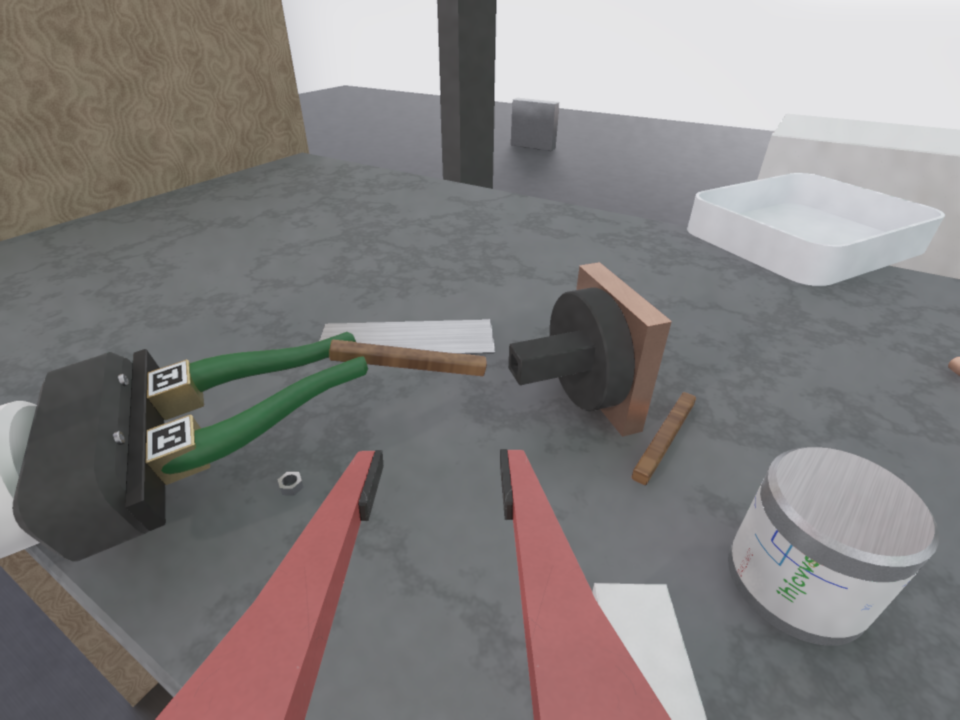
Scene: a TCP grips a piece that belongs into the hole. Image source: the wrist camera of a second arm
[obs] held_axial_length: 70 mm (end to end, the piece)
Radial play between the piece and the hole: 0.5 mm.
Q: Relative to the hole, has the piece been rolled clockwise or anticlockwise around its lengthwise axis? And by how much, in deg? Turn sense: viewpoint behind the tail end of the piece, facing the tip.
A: Hard to tell from this view: probably between 20° clockwise and 10° anticlockwise. A closer look or another angle would help.
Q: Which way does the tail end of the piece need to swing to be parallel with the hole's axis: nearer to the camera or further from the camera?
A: nearer
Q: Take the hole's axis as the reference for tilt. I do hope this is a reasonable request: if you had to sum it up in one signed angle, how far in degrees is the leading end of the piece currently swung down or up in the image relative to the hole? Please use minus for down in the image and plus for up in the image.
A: -17°
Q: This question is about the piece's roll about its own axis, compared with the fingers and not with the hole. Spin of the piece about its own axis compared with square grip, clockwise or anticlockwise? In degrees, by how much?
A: Can't tell exactly from this view: somewhere between 25° clockwise and 4° anticlockwise. A closer look or another angle would help.
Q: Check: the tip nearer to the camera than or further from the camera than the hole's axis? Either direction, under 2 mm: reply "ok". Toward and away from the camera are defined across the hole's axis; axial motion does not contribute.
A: ok
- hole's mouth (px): (514, 364)
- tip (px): (484, 366)
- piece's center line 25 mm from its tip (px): (431, 360)
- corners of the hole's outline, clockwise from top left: (511, 352), (518, 362), (517, 377), (510, 366)
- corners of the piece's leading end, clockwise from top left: (485, 356), (486, 365), (483, 376), (482, 367)
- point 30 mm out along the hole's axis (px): (453, 376)
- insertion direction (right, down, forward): [0.95, -0.18, 0.25]
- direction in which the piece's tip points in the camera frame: [0.98, 0.11, 0.16]
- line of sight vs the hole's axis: 71°
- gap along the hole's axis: 14.6 mm
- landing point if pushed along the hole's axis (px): (514, 360)
